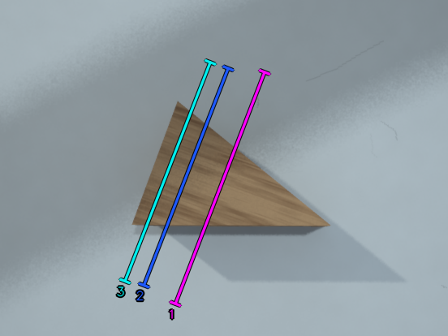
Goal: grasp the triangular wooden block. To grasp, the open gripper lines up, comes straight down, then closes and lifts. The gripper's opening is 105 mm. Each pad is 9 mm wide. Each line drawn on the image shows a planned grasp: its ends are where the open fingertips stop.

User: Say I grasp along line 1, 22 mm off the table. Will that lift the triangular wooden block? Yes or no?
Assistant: Yes
